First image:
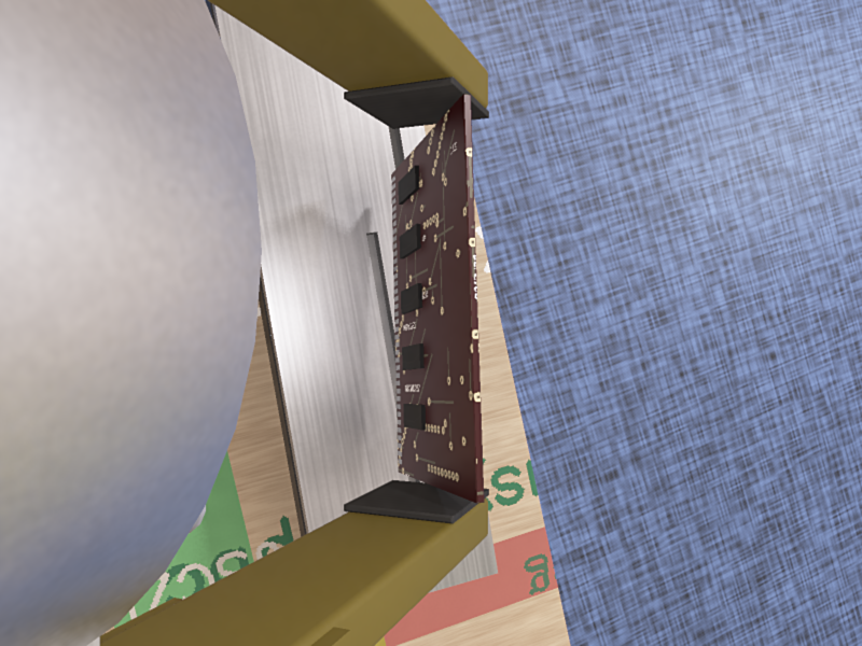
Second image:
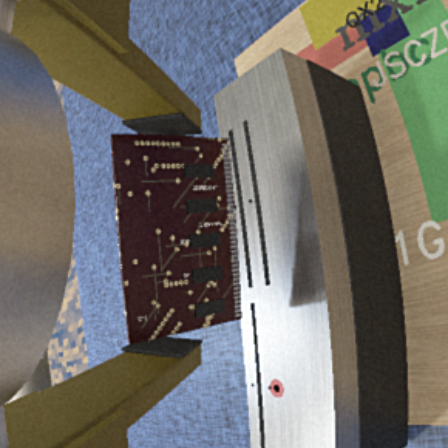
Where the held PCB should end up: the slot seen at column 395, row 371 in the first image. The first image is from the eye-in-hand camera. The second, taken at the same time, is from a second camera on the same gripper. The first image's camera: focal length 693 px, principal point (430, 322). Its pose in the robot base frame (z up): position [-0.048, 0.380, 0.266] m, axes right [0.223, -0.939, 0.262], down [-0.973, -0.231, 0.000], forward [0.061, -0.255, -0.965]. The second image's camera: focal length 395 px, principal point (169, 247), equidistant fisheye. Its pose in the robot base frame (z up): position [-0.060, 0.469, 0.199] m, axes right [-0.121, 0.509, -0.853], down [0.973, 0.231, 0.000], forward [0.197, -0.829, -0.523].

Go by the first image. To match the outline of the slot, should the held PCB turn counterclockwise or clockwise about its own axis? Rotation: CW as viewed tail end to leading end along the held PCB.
counterclockwise
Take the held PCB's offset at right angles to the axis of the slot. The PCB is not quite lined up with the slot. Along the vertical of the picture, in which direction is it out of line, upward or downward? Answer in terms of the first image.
Upward
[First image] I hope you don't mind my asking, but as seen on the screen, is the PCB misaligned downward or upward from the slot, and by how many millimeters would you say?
Upward, 14.5 mm
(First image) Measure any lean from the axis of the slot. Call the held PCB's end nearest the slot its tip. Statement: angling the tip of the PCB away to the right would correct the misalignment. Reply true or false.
true
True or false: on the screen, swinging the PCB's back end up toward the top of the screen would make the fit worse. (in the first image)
True
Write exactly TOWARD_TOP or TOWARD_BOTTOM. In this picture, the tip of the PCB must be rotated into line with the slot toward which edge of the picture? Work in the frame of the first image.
TOWARD_TOP
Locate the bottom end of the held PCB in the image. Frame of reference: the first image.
(397, 320)
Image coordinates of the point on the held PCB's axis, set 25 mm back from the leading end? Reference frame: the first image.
(426, 309)
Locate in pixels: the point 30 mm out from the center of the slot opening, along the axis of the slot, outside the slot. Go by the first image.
(421, 379)
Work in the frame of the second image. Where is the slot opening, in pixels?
(257, 198)
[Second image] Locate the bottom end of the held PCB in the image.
(235, 228)
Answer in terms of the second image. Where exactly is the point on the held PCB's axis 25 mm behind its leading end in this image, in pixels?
(186, 233)
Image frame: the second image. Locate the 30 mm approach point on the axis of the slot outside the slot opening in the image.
(205, 193)
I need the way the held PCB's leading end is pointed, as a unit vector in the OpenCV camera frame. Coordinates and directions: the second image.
[0.88, -0.09, 0.47]
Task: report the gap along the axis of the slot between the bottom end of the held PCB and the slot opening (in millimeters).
16.0
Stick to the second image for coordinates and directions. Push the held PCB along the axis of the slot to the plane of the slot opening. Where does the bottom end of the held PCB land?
(262, 229)
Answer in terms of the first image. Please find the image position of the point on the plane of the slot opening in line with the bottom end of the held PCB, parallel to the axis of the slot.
(385, 320)
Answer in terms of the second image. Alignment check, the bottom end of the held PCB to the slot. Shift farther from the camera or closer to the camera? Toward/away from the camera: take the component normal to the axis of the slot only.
farther
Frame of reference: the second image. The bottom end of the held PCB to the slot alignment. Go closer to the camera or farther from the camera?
farther
